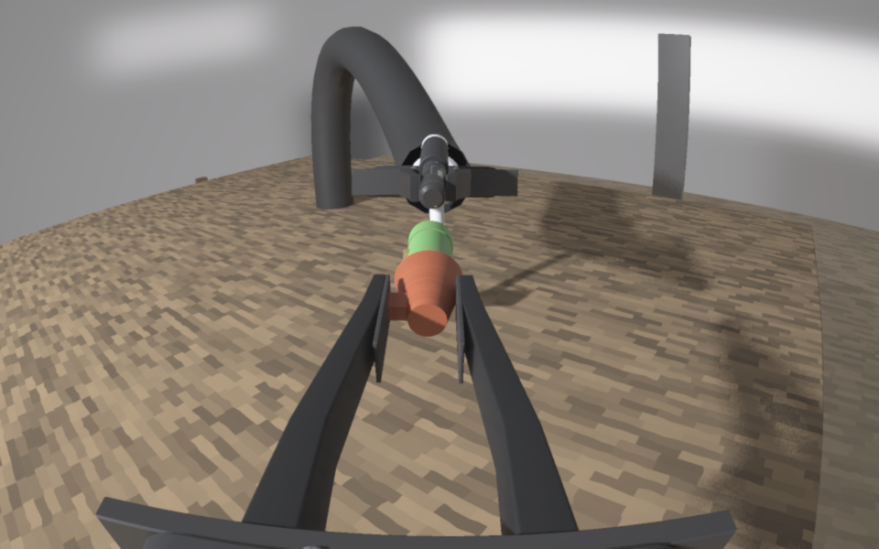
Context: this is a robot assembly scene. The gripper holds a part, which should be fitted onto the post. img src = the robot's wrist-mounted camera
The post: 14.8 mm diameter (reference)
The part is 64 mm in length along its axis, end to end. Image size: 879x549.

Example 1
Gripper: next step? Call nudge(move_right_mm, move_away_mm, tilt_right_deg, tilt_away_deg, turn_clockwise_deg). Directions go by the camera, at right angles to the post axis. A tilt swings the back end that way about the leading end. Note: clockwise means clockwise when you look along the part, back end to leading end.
nudge(0.0, 0.0, 0, 0, 0)
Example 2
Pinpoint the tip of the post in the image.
x=432, y=198
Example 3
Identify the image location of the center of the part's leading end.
x=430, y=240
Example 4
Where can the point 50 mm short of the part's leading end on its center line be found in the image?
x=428, y=298
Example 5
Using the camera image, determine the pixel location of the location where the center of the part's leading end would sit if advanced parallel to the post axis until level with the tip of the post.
x=432, y=198
